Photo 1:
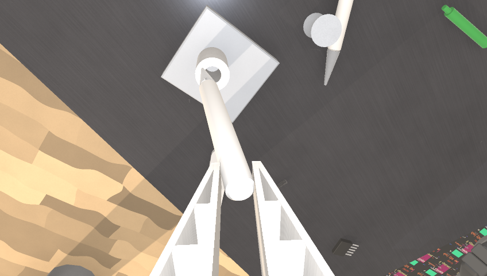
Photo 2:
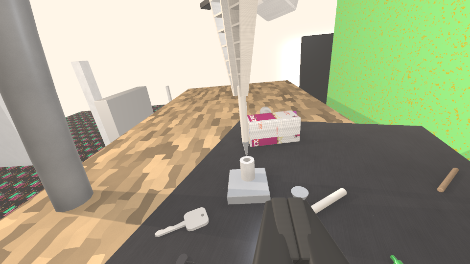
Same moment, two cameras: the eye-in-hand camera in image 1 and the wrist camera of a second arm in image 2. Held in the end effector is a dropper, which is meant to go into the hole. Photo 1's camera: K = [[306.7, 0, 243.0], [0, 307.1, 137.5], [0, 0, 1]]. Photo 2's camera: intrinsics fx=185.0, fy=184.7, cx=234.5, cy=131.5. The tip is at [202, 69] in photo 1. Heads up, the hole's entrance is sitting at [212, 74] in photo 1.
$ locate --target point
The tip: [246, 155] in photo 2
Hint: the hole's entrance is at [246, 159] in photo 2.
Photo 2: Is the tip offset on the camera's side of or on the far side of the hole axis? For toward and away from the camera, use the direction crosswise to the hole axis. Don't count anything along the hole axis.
far side

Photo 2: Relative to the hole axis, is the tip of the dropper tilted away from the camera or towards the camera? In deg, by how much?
away, 9°

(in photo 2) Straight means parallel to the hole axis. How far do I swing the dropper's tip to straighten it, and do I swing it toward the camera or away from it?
9°, toward the camera
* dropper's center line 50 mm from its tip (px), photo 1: [215, 110]
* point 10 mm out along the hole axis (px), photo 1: [212, 80]
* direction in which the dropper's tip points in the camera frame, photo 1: [-0.22, -0.53, 0.82]
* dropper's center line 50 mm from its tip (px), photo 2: [244, 125]
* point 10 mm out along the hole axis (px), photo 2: [246, 153]
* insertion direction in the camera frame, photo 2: [0.09, 0.91, 0.40]
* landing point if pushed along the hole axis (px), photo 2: [246, 157]
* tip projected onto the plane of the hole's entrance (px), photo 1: [202, 68]

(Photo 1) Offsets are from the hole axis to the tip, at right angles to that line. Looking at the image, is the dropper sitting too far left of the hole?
Yes

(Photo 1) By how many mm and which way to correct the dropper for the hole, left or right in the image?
5.7 mm right
